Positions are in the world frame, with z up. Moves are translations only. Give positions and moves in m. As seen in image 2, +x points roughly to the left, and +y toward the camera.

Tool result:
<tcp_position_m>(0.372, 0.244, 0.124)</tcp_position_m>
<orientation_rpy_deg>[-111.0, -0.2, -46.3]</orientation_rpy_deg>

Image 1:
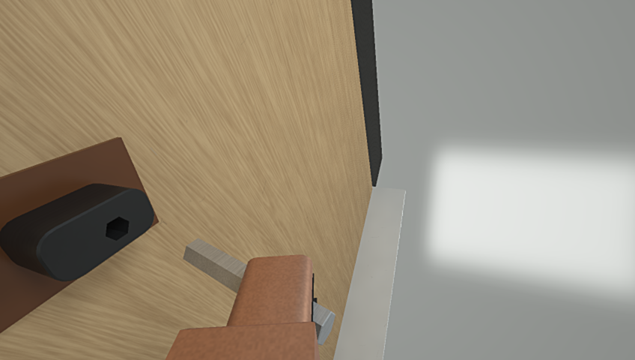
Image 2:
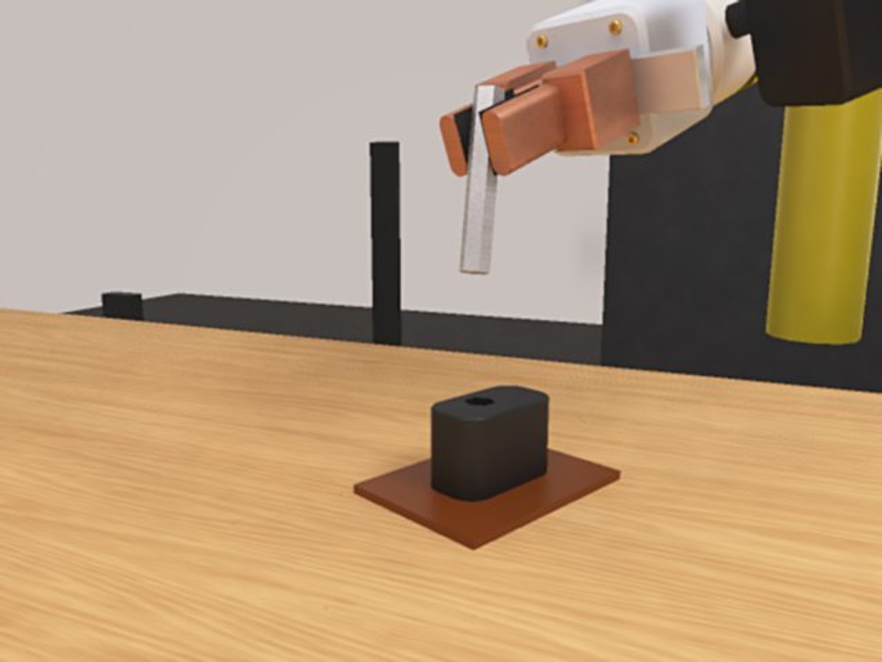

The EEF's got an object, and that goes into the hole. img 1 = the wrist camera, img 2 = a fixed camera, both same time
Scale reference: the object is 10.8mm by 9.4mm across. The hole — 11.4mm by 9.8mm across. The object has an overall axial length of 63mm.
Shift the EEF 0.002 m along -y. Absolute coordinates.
(0.372, 0.242, 0.124)

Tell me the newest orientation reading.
[-111.0, -0.2, -46.3]
